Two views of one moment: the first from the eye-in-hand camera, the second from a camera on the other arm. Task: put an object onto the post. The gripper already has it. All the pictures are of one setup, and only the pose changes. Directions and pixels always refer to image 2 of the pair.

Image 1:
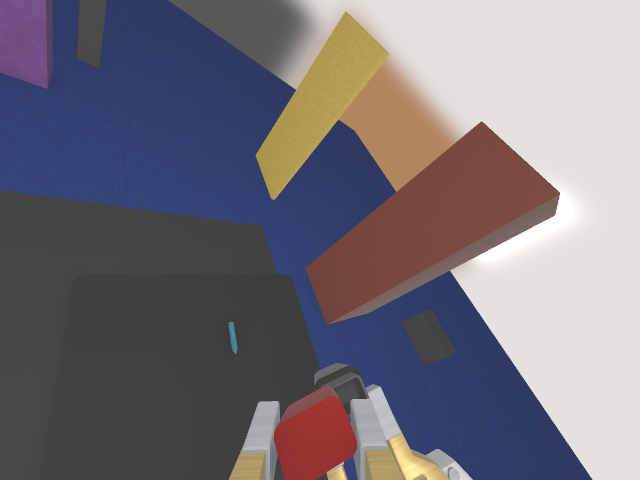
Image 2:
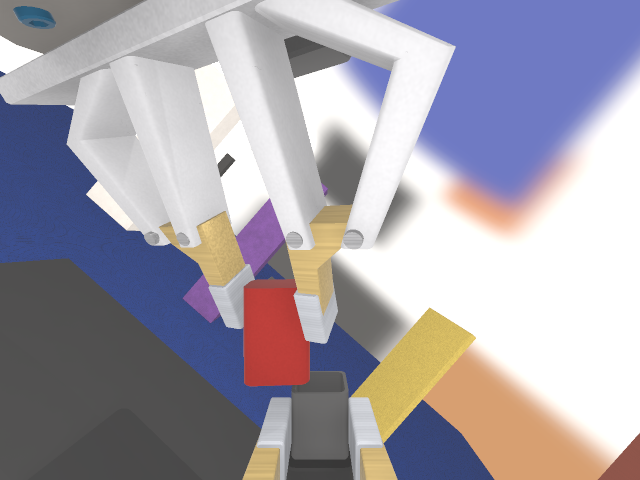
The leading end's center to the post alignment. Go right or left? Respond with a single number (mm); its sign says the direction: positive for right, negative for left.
+15.7

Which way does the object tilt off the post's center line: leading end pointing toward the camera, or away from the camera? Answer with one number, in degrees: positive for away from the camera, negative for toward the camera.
0

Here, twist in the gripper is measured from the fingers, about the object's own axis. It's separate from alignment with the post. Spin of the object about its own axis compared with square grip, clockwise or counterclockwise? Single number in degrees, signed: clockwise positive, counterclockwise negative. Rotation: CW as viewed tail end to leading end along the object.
-23

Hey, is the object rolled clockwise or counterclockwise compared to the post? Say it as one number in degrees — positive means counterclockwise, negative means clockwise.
+3
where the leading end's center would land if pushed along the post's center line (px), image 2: (279, 381)
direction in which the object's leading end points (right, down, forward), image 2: [0.00, 1.00, 0.02]
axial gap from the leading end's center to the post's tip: 3.6 mm

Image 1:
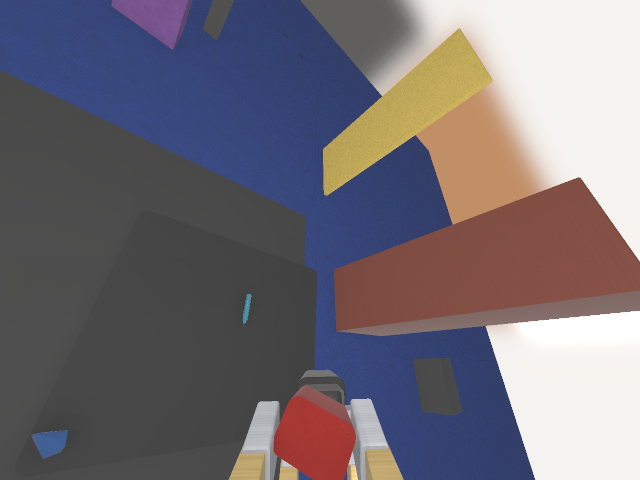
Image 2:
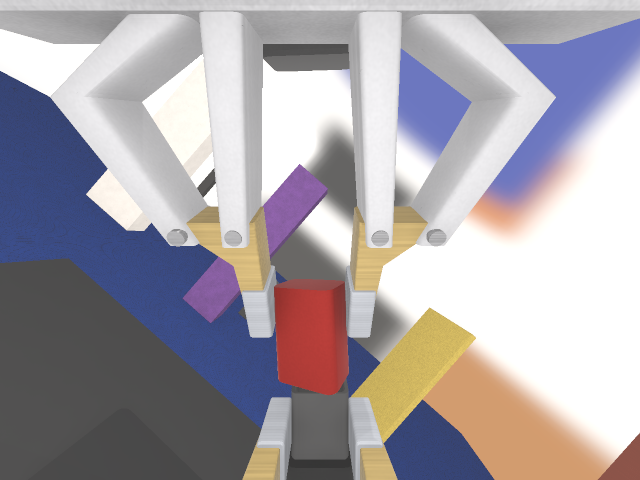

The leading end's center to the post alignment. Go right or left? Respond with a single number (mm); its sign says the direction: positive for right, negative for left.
+2.3

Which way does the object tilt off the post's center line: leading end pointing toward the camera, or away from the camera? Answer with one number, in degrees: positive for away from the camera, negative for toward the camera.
0

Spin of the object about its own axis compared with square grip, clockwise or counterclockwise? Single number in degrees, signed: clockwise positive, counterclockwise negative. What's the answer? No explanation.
+26

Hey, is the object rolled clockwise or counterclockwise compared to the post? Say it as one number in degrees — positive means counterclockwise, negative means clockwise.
-26

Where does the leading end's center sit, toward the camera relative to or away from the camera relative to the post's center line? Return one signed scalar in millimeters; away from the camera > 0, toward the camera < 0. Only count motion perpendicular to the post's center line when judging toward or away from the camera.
-2.7
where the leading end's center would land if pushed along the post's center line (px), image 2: (313, 385)
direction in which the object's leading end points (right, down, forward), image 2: [0.05, 1.00, 0.02]
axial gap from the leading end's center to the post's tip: 4.0 mm

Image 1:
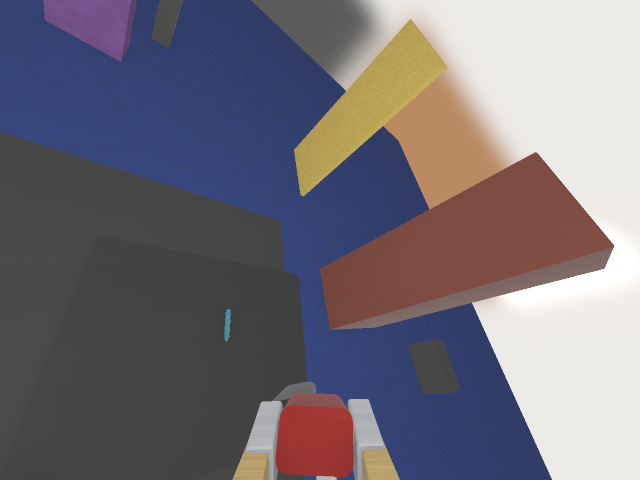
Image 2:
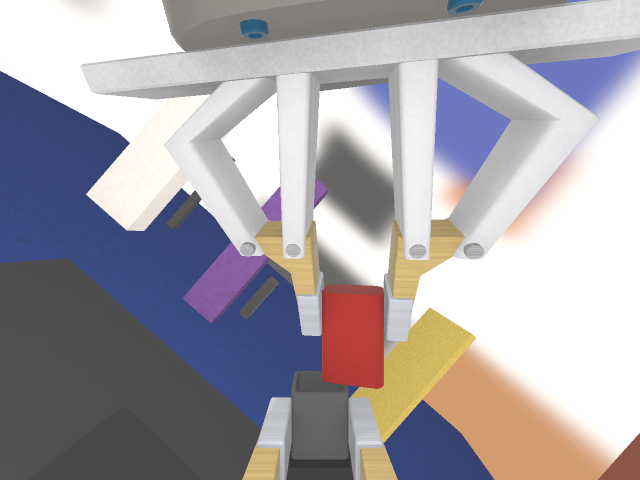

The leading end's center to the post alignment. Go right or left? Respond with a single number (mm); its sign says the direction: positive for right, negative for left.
-13.1

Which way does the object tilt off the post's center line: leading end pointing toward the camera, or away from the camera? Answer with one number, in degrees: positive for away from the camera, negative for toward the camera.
0

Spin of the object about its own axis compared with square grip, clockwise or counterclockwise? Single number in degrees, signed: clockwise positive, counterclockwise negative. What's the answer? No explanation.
+4

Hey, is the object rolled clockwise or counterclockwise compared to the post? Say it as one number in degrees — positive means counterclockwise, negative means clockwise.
-12

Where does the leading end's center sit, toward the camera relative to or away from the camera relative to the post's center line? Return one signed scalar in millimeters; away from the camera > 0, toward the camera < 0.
+5.9
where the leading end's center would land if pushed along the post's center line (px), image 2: (353, 373)
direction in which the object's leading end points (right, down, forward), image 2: [0.00, 1.00, 0.01]
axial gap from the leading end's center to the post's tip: 0.2 mm
